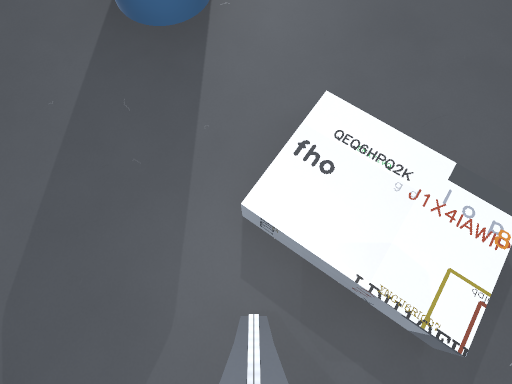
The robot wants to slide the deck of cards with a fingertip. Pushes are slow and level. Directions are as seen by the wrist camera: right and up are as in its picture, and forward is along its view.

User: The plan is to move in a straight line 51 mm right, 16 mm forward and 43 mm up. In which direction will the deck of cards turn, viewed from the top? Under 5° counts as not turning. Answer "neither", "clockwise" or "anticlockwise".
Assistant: neither
